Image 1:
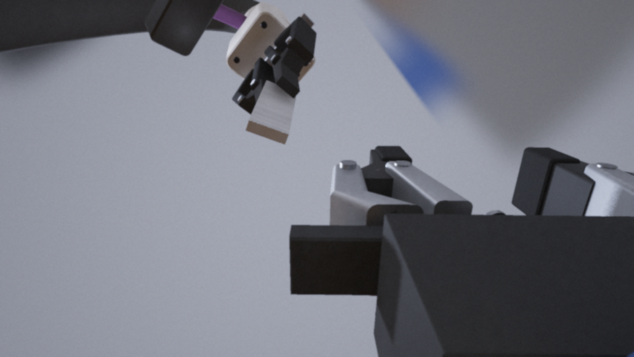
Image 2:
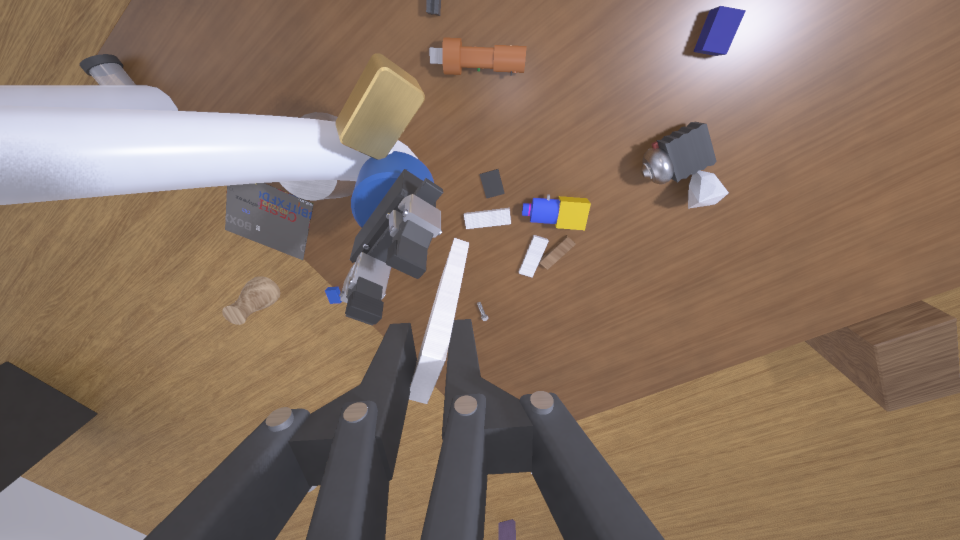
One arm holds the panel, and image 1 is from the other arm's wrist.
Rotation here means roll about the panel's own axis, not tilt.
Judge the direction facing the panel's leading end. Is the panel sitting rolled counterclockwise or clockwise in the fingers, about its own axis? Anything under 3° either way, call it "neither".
counterclockwise
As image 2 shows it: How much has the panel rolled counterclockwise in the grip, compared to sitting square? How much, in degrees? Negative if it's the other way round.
-21.3
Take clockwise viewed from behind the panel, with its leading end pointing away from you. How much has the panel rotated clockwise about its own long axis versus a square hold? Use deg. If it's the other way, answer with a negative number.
21.3
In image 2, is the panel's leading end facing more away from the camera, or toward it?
away
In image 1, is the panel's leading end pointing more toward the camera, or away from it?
toward
